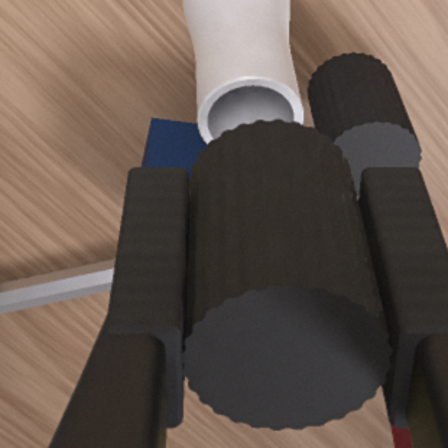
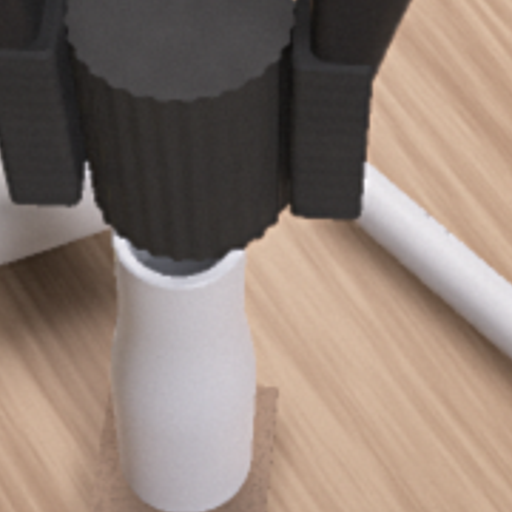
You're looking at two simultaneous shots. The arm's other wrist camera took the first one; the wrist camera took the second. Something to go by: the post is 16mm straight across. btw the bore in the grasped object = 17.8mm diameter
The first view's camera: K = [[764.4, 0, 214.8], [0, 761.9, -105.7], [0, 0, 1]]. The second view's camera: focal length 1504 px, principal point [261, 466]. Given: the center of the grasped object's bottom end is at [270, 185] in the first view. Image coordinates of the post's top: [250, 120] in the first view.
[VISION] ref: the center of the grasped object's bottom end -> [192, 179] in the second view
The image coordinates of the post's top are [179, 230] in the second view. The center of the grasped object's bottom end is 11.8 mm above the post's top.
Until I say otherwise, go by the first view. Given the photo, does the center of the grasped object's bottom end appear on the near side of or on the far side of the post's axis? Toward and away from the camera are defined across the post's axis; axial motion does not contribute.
far side
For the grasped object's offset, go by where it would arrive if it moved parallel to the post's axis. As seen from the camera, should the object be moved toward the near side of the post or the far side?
near
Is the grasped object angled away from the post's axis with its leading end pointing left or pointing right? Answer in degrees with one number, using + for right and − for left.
+2
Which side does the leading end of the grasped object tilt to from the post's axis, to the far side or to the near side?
far side
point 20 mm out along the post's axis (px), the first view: [264, 228]
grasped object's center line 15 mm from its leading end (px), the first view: [279, 277]
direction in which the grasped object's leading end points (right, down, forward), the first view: [0.00, -0.38, 0.92]
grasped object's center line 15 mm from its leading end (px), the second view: [185, 86]
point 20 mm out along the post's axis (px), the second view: [176, 123]
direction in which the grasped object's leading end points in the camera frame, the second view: [0.01, 0.46, 0.89]
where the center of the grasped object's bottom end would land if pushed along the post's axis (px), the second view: [193, 238]
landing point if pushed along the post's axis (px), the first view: [262, 125]
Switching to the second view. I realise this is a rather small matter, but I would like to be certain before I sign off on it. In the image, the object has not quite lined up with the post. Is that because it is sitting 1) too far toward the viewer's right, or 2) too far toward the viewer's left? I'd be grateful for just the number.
1
